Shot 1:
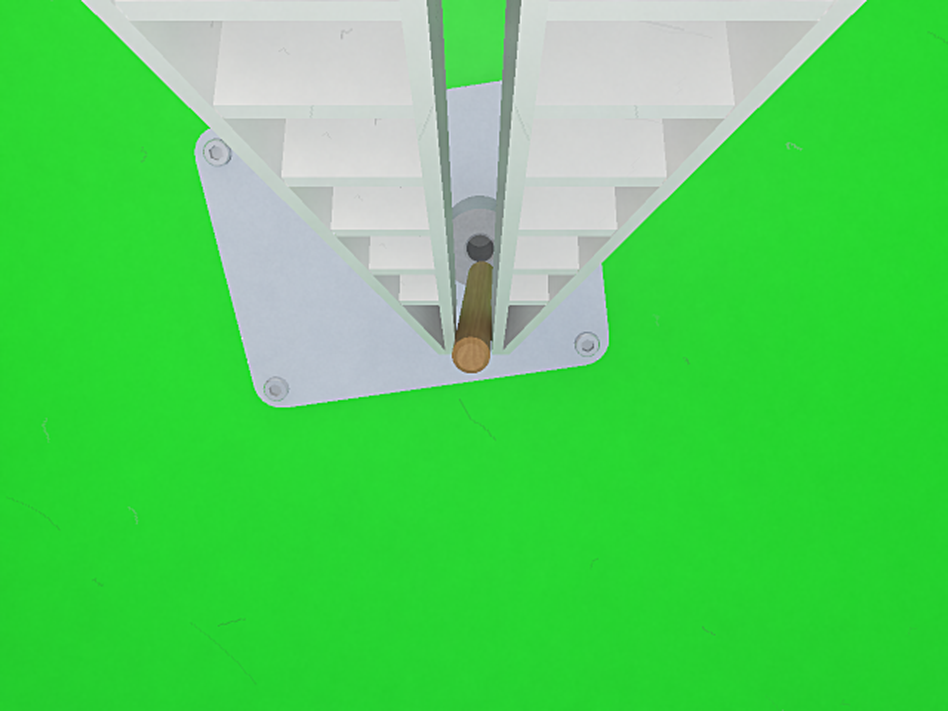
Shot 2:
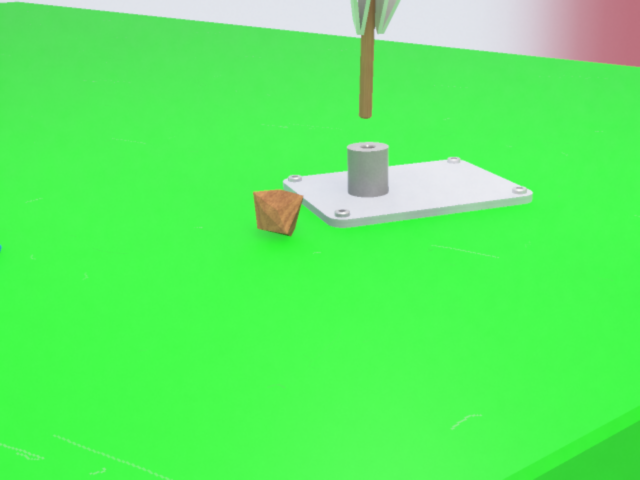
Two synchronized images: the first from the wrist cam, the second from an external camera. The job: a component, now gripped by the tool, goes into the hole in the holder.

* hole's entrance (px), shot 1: x=480, y=249
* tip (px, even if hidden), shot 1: x=482, y=273
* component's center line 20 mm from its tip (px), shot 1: x=478, y=300
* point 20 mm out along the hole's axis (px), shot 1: x=481, y=271
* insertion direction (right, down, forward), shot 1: [0.00, -0.33, 0.94]
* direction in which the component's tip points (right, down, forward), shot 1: [0.04, -0.33, 0.94]
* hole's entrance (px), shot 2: x=367, y=146
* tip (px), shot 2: x=365, y=117
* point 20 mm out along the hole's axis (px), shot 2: x=367, y=97
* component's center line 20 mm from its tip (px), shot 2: x=366, y=67
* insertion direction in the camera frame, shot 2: [0.03, 0.95, 0.31]
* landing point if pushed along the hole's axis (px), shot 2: x=365, y=145
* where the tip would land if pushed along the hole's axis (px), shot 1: x=481, y=261
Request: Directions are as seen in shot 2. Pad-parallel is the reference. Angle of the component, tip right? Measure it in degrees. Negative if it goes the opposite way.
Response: -2
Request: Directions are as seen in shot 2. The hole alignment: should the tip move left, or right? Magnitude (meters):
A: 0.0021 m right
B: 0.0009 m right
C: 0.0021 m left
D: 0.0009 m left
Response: B
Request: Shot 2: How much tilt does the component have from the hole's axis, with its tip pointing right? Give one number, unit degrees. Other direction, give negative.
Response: -2
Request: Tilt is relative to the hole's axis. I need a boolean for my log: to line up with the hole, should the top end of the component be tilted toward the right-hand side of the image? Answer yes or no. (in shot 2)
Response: no
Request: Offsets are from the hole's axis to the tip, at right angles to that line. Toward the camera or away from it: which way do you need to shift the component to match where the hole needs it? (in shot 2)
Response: Toward
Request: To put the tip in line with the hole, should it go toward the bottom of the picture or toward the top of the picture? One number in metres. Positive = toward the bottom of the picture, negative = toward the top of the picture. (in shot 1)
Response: -0.0026
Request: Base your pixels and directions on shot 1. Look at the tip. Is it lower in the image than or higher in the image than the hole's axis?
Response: lower
